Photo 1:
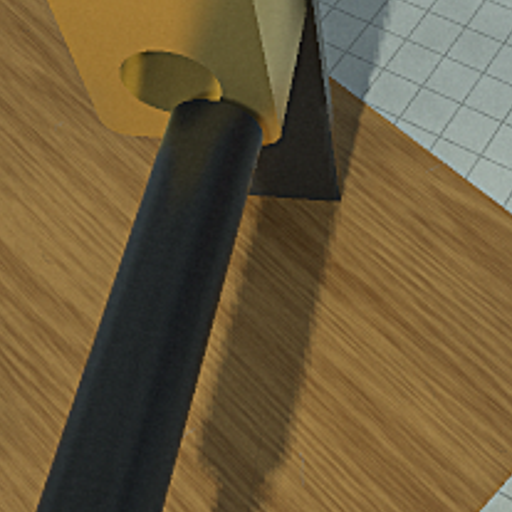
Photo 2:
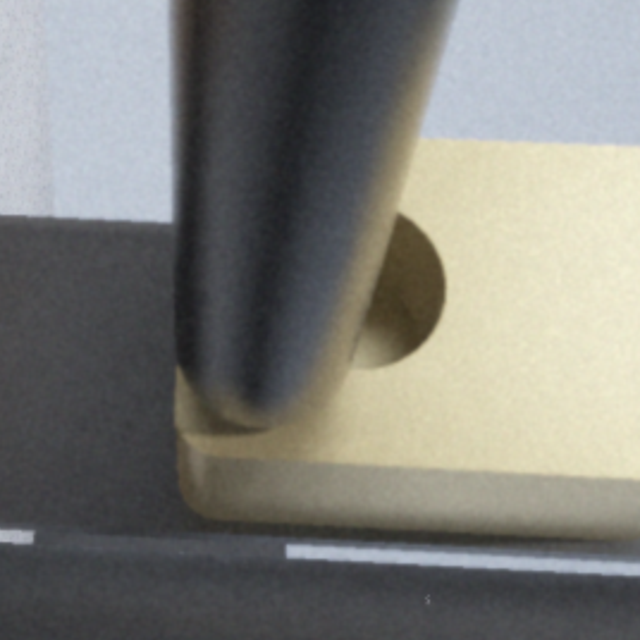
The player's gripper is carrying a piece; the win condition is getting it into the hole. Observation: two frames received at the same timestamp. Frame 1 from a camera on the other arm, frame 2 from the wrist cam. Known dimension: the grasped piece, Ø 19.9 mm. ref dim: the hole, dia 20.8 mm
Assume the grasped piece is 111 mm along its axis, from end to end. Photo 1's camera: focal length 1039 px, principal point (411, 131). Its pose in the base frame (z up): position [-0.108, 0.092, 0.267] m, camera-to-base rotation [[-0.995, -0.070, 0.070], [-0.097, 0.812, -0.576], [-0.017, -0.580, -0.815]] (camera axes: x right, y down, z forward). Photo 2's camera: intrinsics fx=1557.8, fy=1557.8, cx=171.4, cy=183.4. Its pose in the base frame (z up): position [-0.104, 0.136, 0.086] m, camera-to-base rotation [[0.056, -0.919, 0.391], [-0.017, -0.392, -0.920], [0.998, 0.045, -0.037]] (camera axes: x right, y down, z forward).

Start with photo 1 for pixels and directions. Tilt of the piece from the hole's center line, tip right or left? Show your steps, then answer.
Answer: Tip at (216, 128)
50 mm back along its center line: (149, 348)
If it were straight, that would be at (160, 350)
The difference has a component of 10.7 px left
At about 5.57 px/mm, that's 10.7 / 5.57 = 1.9 mm
Its back end leans asin(1.9 / 50) = 2° that way, so its tip points right
Answer: right
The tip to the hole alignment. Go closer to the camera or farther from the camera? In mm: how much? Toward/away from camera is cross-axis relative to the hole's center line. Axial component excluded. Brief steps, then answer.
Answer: Photo 1: tip at (216, 128), hole at (170, 83)
Photo 2: tip at (264, 341), hole at (356, 283)
Let g be the gap along the axis, d the offset away from photo 1's camera, and s the offset to the right in photo 1
s ≈ 11.4 mm
In photo 1 it looks 6.4 mm out along the axis: 0.82 g + 0.57 d - 0.02 s = 6.4
In photo 2 it looks -8.0 mm across the axis (right is positive): -1.0 d - 0.1 s = -8.0
Solving: g = 3.3 mm, d = 6.9 mm
Answer: closer, 6.9 mm
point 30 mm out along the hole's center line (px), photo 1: (133, 208)
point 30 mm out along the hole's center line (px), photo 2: (384, 180)
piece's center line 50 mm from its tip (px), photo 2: (291, 136)
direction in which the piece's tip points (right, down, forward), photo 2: [0.01, 0.43, 0.90]
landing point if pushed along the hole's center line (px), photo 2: (263, 349)
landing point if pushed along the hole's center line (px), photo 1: (219, 116)
